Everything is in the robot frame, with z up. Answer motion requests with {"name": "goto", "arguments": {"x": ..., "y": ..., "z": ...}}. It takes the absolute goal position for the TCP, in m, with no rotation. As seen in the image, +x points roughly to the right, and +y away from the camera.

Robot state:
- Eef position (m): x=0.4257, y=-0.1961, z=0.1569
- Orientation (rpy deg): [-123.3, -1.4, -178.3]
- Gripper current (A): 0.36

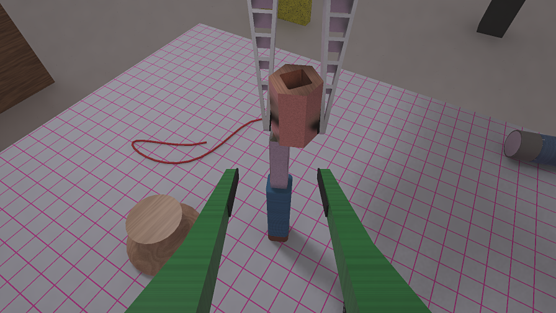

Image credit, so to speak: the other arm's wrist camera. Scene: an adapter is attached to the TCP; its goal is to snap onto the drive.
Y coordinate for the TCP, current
-0.1961 m

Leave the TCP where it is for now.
{"name": "goto", "arguments": {"x": 0.4257, "y": -0.1961, "z": 0.1569}}

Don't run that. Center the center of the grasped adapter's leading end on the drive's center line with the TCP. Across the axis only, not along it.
{"name": "goto", "arguments": {"x": 0.4171, "y": -0.1962, "z": 0.1569}}
